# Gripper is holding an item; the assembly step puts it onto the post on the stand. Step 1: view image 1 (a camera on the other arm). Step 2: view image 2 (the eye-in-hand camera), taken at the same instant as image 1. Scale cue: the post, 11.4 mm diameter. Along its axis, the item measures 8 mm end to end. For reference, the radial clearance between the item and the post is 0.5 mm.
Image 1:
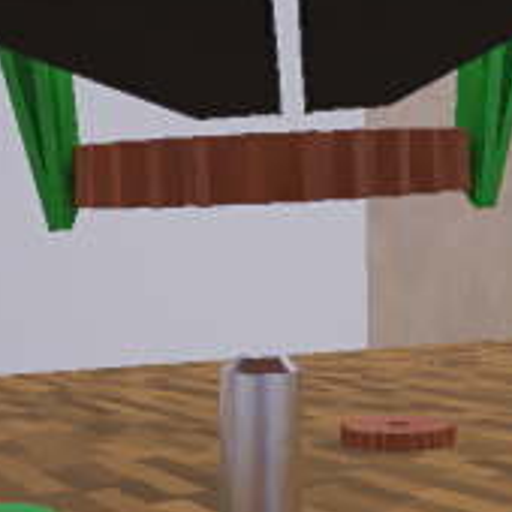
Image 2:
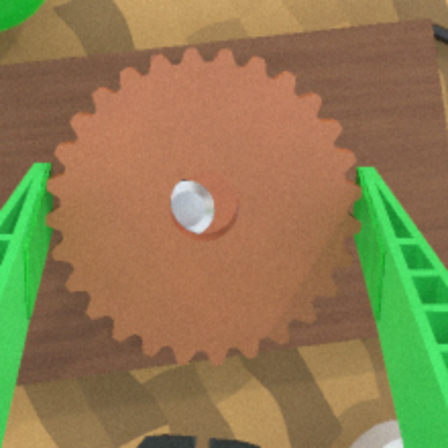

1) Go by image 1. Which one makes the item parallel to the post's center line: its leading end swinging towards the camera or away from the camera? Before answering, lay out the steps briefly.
If it were straight, the item would be seen about 95° from end-on
It's seen about 88° from end-on
Its tail end leans 95 - 88 = 7° towards the camera, so its leading end points away from the camera
=> towards
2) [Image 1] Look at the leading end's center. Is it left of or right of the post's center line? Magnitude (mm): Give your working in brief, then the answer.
Leading end at (275, 196), post at (261, 355)
Gap along the axis ≈ 22.4 mm
Pushed straight on, it lands at (275, 353)
Its miss has a component of 14.1 px right
Scale that way ≈ 7.11 px/mm
Offset = 14.1 / 7.11 = 2.0 mm
=> 2.0 mm right
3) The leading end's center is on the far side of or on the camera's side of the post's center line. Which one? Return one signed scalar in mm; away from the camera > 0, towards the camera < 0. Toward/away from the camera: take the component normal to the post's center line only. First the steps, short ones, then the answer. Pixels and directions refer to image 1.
Leading end at (275, 196), post at (261, 355)
Gap along the axis ≈ 22.4 mm
Pushed straight on, it lands at (275, 353)
Its miss has a component of 1.3 px away from the camera
Scale that way ≈ 0.59 px/mm
Offset = 1.3 / 0.59 = 2.2 mm
=> 2.2
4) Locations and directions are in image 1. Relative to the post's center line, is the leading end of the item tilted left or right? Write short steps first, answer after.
Leading end at (275, 196)
10 mm back along its center line: (272, 128)
If it were straight, that would be at (275, 128)
The difference has a component of 3.0 px left
At about 6.84 px/mm, that's 3.0 / 6.84 = 0.4 mm
Its tail end leans asin(0.4 / 10) = 2° that way, so its leading end points right
=> right
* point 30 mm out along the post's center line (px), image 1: (261, 142)
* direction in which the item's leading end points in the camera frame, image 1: [0.05, 1.00, -0.02]
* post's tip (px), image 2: (187, 208)
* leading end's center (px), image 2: (204, 200)
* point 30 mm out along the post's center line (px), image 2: (194, 213)
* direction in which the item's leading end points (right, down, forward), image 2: [-0.03, 0.01, 1.00]
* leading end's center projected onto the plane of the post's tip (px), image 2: (197, 198)
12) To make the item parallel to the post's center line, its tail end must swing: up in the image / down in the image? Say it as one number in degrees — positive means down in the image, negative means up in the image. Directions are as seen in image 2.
-7
